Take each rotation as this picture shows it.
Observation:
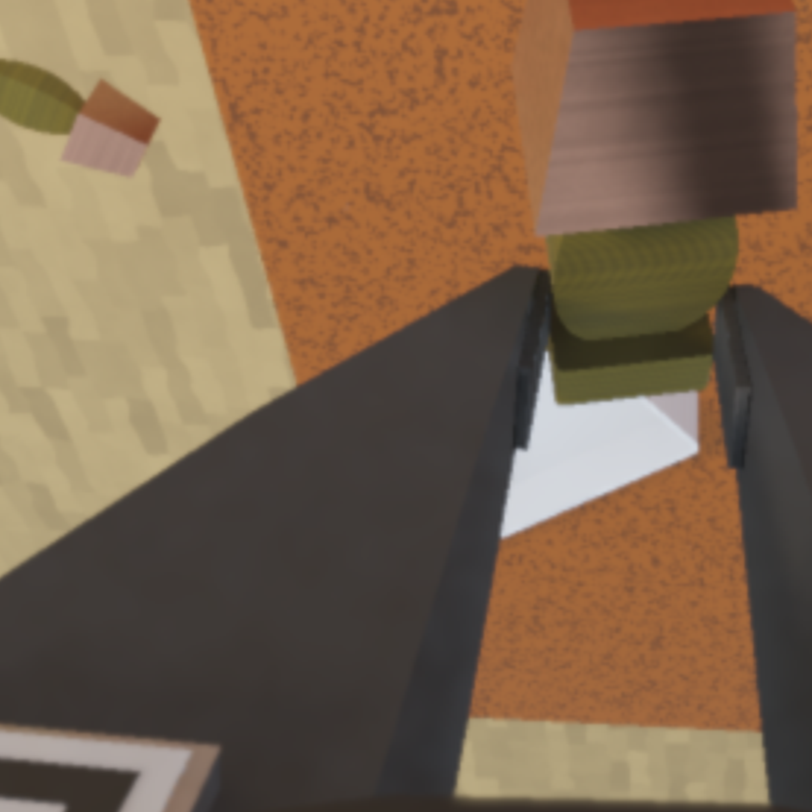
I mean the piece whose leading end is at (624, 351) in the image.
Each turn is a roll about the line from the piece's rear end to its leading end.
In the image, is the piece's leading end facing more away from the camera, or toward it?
away

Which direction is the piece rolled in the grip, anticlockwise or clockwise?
anticlockwise
